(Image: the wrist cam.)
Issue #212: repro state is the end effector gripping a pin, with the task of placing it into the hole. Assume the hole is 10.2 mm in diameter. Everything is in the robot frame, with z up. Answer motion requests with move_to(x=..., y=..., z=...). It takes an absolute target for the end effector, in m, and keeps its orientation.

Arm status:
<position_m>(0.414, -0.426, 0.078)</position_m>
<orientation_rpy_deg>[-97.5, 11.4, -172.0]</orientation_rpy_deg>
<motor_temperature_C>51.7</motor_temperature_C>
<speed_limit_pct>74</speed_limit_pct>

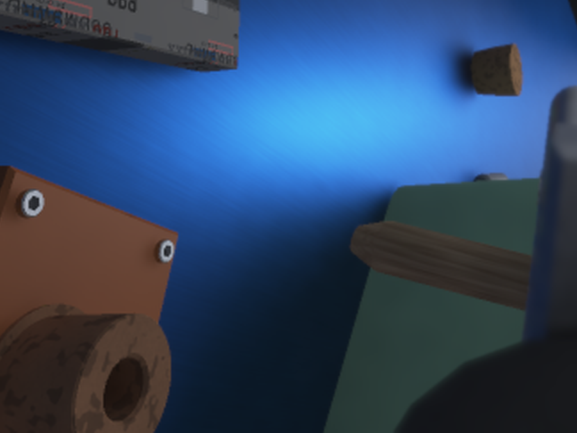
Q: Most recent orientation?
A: [-97.5, 11.4, -172.0]
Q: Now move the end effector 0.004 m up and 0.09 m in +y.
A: move_to(x=0.414, y=-0.336, z=0.082)
